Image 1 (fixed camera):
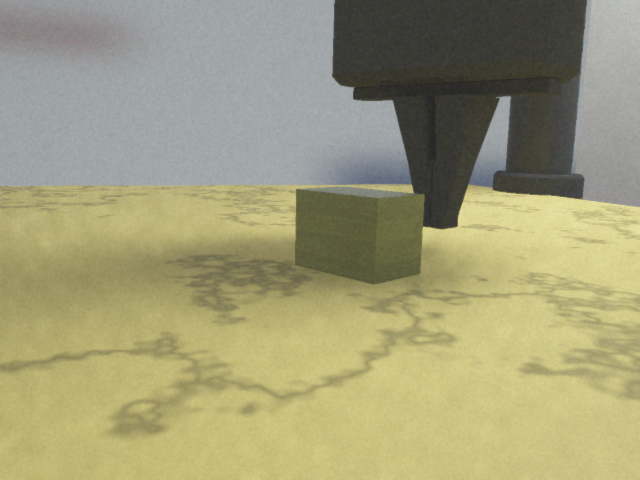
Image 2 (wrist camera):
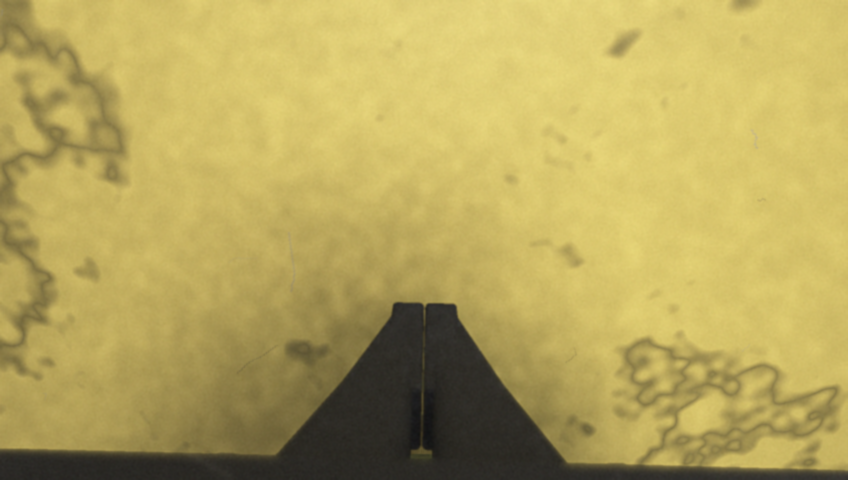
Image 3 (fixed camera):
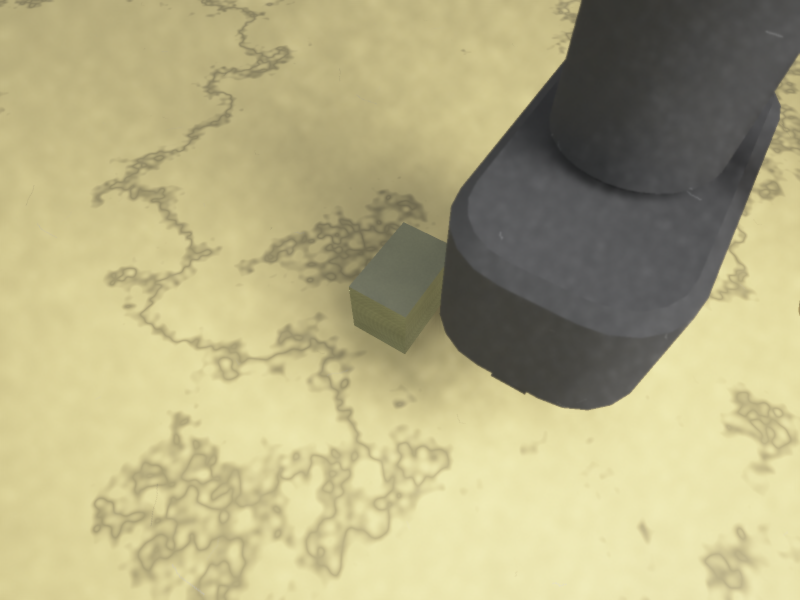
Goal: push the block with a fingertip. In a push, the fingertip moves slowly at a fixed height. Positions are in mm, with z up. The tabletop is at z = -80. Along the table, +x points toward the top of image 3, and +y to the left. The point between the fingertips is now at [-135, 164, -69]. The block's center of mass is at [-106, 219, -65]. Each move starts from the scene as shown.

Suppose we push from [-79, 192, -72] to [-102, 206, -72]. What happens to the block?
It slides, and turns clockwise by about 10° (seen from above).

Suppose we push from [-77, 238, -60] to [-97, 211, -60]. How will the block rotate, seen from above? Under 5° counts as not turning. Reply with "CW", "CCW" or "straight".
CW

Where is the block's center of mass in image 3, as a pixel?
[404, 287]

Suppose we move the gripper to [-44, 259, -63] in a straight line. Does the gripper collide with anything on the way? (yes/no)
yes

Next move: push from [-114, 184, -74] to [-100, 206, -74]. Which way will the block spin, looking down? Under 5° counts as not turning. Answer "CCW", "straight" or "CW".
CCW

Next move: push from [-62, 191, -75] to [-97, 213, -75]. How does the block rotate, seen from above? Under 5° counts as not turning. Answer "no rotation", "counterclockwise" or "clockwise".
no rotation

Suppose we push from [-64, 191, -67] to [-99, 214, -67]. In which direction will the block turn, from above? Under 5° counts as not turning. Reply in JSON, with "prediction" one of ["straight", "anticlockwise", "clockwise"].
{"prediction": "straight"}

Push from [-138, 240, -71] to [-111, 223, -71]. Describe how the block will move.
It slides along with almost no turn.

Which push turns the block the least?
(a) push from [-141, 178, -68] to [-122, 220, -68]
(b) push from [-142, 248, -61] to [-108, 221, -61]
(b)

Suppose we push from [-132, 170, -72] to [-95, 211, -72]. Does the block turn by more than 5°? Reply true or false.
true

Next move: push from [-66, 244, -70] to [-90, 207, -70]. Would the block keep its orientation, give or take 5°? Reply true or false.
false

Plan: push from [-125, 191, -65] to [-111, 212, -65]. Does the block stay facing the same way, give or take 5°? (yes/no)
yes

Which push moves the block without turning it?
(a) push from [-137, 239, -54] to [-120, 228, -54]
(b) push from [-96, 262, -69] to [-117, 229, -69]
(a)

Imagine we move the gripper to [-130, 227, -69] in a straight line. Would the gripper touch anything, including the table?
Yes.
